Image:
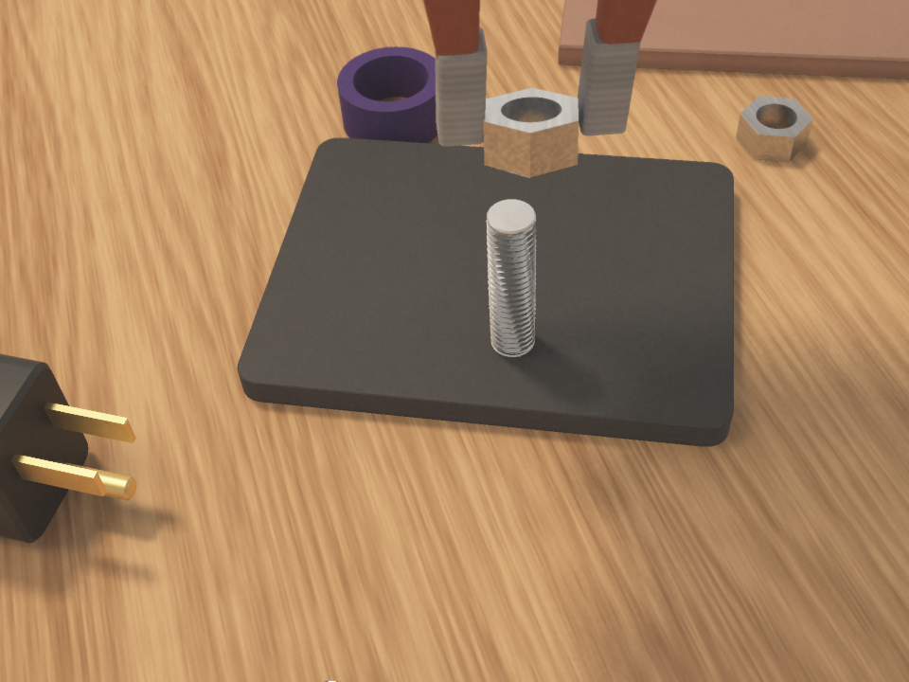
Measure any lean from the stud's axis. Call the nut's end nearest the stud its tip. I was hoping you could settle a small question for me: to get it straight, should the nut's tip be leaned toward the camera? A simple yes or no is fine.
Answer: No

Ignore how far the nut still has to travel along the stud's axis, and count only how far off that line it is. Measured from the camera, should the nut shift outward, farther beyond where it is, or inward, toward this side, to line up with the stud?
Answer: Outward

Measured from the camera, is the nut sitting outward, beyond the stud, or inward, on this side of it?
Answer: Inward

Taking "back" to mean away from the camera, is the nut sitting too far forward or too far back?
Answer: too far forward

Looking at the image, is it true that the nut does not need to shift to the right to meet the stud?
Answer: Yes

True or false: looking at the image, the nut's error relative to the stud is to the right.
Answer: True
